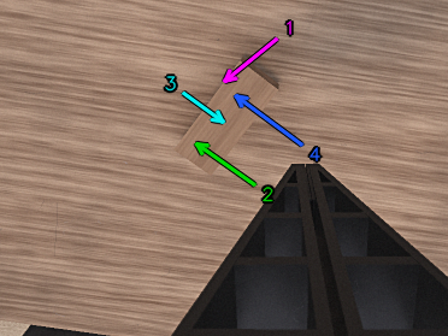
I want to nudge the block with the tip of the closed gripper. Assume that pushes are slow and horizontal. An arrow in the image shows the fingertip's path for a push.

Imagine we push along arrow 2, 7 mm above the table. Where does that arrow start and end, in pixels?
From [254, 184] to [196, 144]

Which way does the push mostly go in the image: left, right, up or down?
left

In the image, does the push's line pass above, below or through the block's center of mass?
Below it

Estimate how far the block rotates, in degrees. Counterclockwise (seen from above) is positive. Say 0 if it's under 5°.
-32
